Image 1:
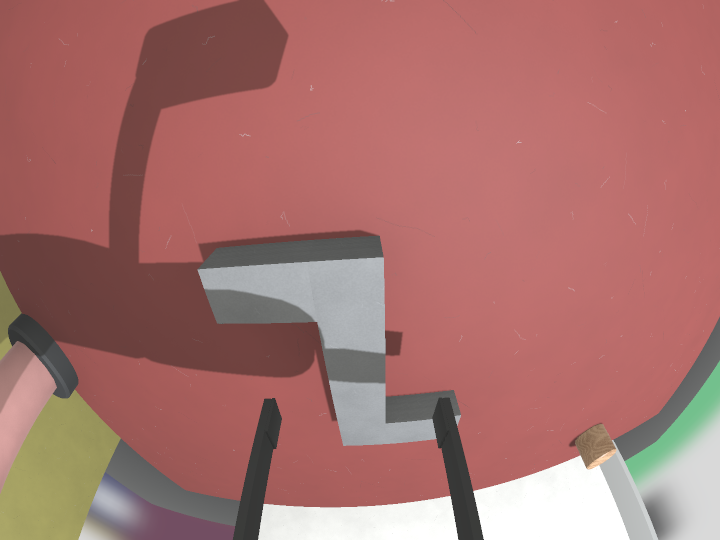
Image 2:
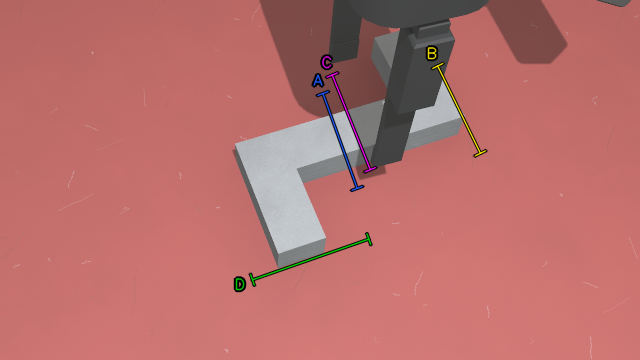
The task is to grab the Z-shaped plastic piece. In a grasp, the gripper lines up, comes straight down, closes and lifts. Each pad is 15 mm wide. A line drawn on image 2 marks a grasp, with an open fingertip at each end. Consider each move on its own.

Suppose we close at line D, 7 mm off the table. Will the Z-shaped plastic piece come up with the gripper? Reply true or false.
true

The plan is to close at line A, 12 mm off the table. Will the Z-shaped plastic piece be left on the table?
No.

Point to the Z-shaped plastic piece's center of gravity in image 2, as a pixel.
[350, 138]
